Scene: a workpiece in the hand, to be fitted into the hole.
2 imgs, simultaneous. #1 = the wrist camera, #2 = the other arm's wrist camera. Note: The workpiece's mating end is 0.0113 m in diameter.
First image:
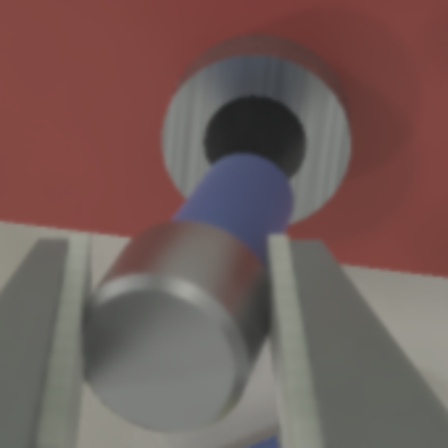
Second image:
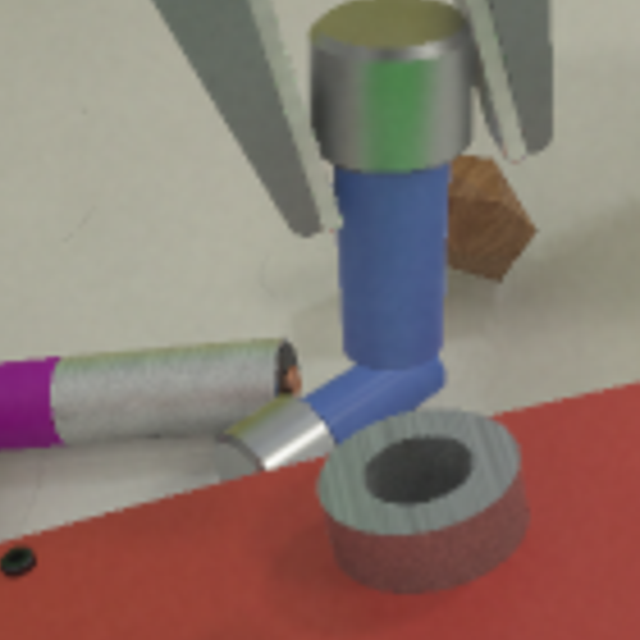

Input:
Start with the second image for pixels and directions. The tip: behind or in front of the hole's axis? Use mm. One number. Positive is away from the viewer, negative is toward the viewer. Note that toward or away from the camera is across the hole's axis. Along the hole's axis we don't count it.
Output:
-0.1
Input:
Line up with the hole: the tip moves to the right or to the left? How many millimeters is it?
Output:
0.1 mm right
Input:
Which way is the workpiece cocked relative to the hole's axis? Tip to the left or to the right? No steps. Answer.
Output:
left
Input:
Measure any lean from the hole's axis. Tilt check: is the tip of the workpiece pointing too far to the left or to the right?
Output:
left
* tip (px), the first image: (246, 198)
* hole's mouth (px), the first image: (254, 143)
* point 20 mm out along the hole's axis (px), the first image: (243, 211)
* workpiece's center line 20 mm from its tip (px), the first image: (201, 279)
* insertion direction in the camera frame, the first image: [0.19, -0.35, 0.92]
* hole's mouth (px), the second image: (418, 469)
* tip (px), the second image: (392, 345)
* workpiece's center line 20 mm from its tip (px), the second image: (391, 171)
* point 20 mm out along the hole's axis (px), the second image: (388, 316)
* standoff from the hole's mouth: 16.4 mm
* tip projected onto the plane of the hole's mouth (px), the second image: (417, 469)
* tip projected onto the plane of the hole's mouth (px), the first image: (255, 143)
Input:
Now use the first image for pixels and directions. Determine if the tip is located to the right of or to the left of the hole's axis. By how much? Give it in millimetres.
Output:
0.1 mm right
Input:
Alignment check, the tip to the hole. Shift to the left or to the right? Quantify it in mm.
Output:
0.1 mm left
